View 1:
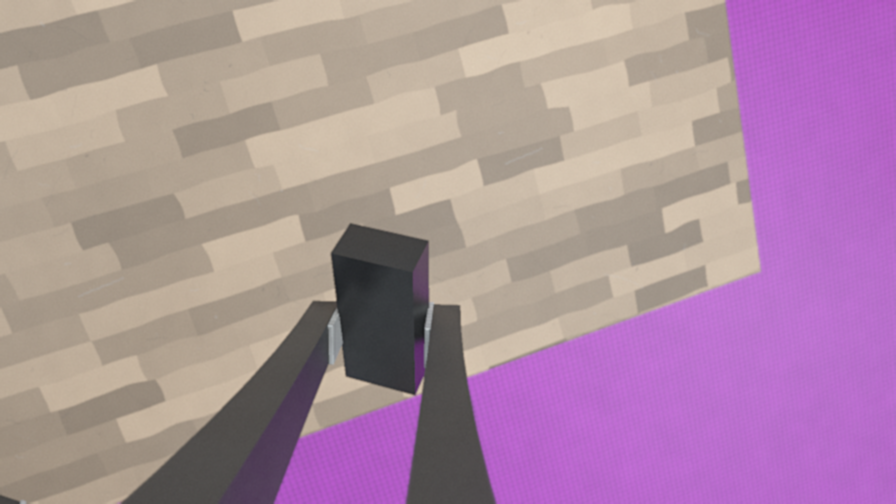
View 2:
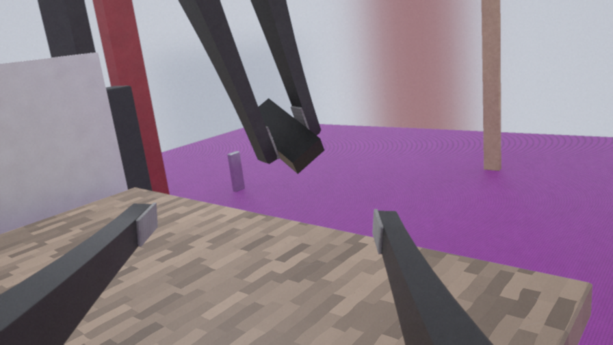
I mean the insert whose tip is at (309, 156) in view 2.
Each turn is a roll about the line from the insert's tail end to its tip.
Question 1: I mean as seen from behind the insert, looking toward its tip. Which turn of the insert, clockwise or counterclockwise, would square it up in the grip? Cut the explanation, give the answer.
counterclockwise
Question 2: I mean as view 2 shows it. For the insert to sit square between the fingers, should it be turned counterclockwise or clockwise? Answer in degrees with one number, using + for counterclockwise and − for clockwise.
-16
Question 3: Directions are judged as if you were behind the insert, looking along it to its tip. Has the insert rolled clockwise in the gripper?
yes
